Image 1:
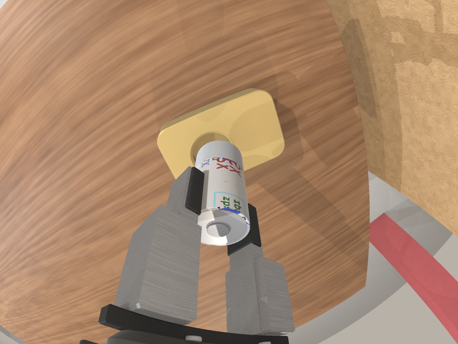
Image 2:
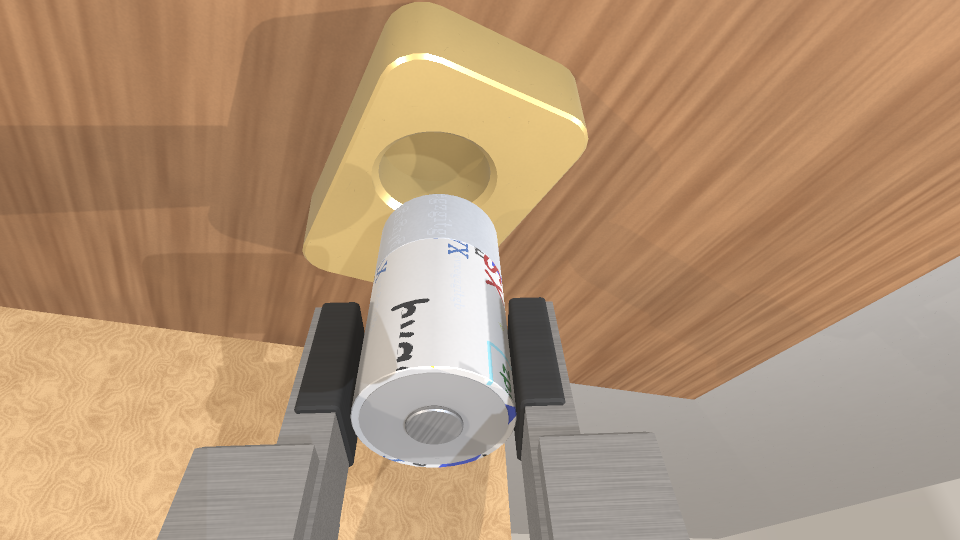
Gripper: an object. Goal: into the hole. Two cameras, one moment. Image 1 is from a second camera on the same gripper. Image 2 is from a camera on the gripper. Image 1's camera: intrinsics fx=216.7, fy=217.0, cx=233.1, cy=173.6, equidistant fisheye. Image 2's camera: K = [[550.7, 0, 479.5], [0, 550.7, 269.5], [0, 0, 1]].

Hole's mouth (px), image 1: x=213, y=153
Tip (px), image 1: x=219, y=160
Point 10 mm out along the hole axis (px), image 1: x=215, y=158
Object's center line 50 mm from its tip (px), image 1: x=218, y=213
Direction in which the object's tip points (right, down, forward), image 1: [-0.04, -0.62, 0.78]
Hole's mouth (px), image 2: x=434, y=180
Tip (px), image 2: x=439, y=243
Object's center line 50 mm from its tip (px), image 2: x=435, y=379
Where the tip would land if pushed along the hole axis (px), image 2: x=439, y=186
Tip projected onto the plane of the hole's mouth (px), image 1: x=214, y=150
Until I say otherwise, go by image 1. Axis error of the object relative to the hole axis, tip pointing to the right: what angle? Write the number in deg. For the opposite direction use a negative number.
14
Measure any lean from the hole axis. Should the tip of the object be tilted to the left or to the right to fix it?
The tip should be tilted to the left.
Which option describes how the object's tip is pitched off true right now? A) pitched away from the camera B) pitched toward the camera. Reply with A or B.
B
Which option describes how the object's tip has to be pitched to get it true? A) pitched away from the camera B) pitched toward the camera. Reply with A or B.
A
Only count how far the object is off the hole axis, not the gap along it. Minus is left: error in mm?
2.0 mm
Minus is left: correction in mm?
-2.0 mm
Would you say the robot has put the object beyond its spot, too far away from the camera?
No
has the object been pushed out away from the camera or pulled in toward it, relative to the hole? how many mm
pulled in toward the camera, 2.5 mm
